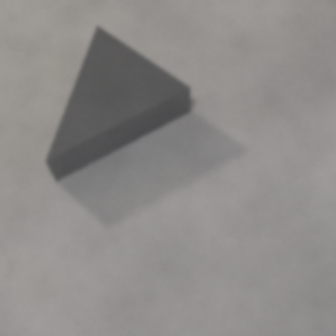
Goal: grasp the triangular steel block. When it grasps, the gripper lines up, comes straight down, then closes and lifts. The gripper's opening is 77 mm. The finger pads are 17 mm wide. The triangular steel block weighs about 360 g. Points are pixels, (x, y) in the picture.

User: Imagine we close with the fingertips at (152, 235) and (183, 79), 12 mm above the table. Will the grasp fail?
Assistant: Yes
